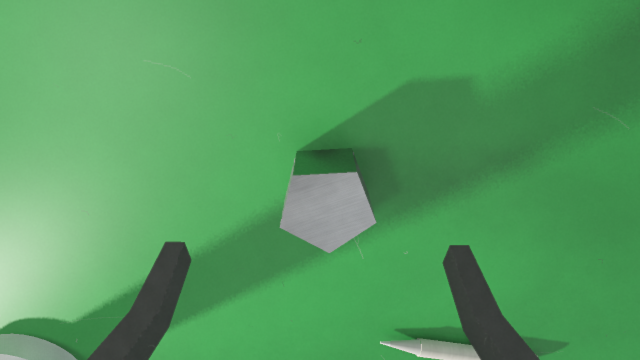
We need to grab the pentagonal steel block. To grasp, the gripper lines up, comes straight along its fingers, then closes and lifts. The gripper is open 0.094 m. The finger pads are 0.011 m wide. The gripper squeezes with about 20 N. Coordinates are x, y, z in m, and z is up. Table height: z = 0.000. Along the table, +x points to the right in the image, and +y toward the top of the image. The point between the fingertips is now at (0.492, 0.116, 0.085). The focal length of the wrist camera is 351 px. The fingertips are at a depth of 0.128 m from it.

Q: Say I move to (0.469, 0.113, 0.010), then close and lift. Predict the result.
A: A finger hits the pentagonal steel block on the way in.

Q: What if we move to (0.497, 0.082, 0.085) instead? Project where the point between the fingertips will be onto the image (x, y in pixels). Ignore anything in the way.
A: (330, 318)

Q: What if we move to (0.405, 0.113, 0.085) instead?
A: (83, 258)
